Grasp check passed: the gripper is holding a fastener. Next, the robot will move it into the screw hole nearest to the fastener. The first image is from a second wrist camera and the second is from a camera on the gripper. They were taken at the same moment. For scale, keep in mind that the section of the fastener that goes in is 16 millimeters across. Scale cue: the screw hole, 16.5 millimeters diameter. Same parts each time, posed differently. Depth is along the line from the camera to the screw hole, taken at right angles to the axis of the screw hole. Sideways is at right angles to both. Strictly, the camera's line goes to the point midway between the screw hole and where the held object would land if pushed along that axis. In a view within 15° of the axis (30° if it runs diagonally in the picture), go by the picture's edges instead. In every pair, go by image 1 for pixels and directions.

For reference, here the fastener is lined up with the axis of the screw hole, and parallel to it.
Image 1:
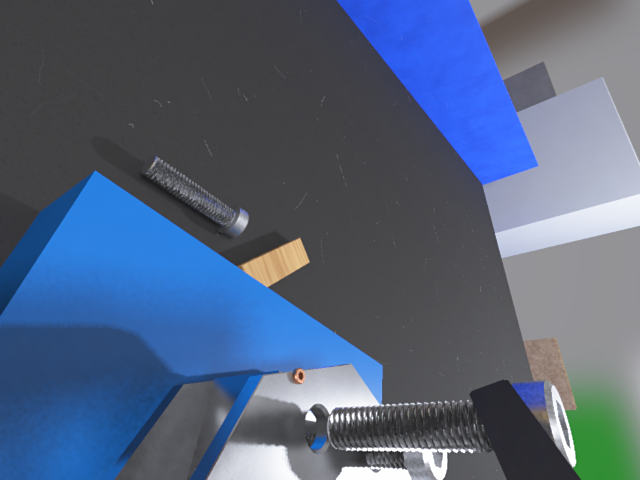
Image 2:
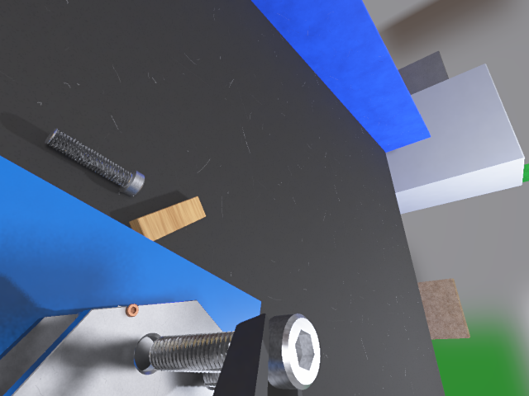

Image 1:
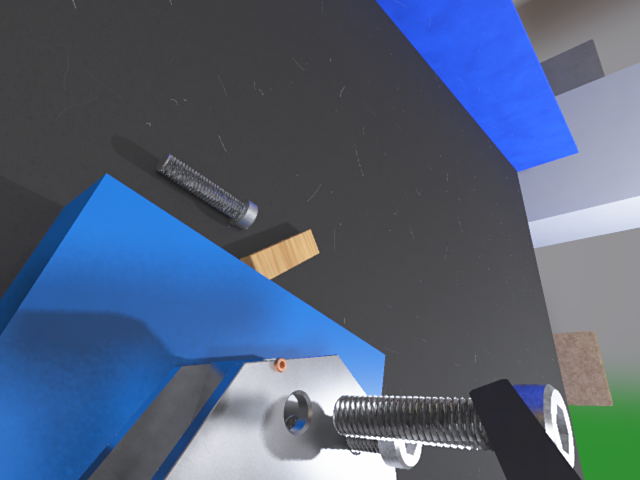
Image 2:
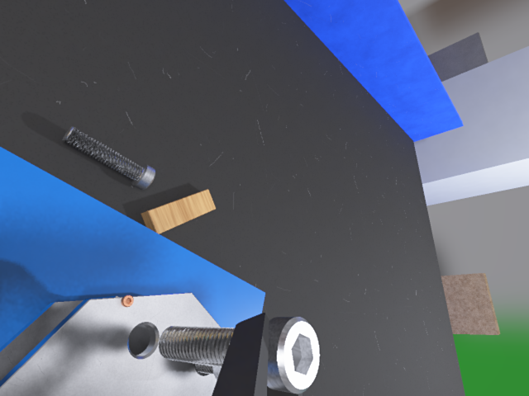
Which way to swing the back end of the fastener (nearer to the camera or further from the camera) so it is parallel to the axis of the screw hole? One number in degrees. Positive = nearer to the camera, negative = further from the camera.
0
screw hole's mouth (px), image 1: [298, 412]

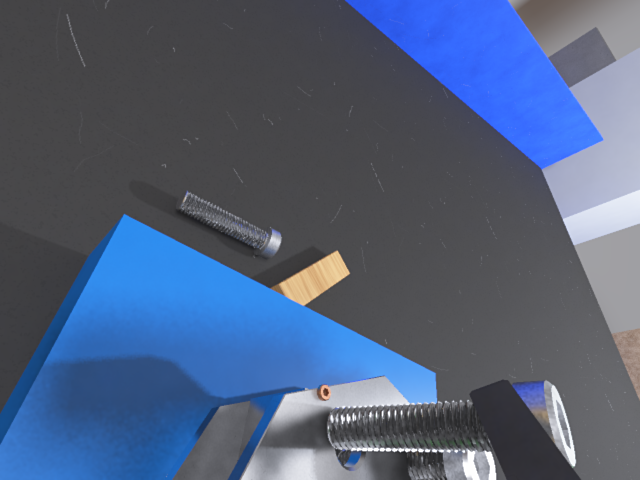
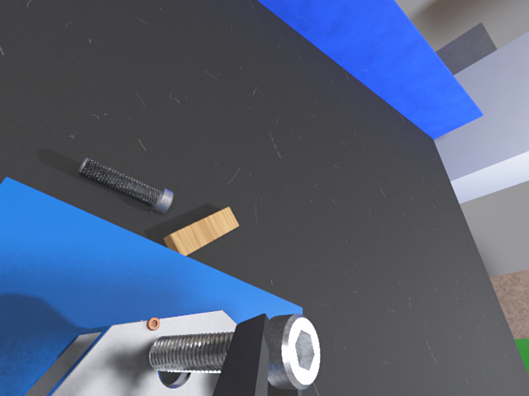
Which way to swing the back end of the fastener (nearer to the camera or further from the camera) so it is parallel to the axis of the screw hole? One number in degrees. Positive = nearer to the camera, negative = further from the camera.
11
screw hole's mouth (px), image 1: [350, 444]

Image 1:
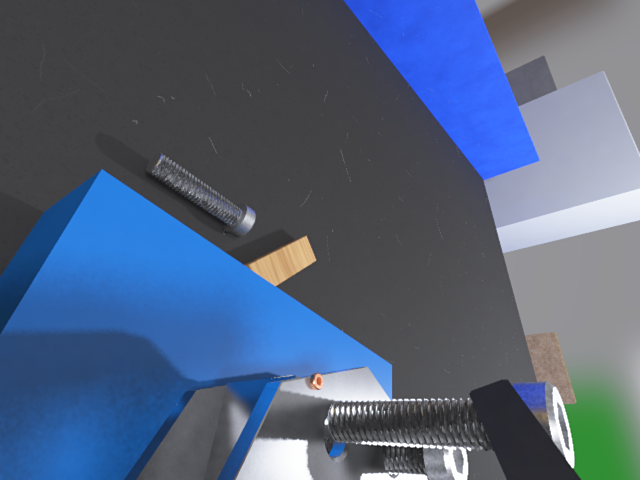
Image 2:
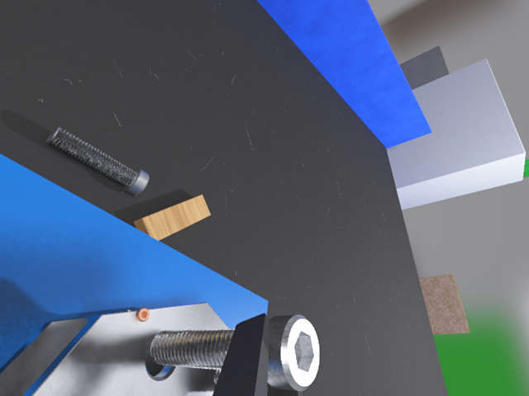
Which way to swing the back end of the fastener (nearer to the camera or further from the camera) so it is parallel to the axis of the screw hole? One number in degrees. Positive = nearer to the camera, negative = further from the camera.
0
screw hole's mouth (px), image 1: [337, 434]
